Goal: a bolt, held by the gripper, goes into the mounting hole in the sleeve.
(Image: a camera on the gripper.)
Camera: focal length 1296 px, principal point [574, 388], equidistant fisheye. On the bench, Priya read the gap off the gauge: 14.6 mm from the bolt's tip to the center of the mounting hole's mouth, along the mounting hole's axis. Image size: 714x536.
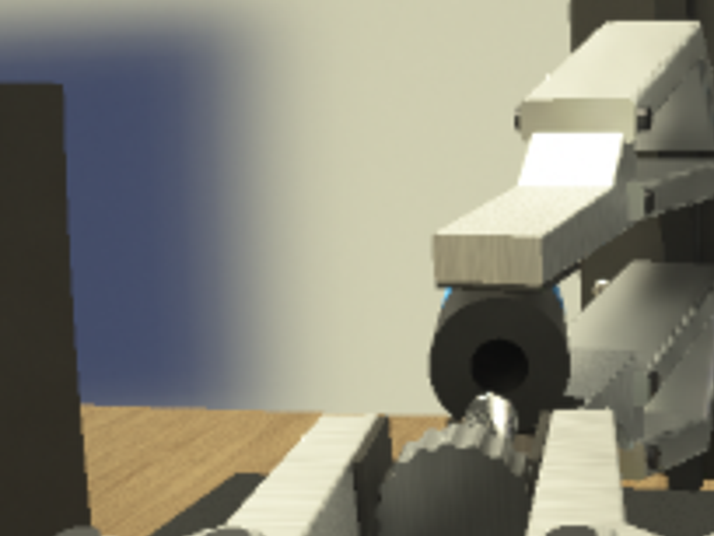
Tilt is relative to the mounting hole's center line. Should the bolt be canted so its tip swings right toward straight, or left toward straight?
Left
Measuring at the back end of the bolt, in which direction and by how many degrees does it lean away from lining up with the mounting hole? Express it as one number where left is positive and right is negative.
+5°
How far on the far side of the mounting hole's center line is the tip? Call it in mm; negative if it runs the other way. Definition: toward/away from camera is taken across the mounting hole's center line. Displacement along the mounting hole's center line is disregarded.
+3
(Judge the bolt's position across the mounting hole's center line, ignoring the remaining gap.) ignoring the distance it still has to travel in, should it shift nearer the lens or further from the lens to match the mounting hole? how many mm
nearer the lens, 3 mm
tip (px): [491, 419]
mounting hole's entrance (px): [499, 366]
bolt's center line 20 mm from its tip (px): [473, 469]
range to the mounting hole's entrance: 19.7 cm
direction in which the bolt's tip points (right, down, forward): [0.05, -0.30, 0.95]
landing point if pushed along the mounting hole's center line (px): [493, 388]
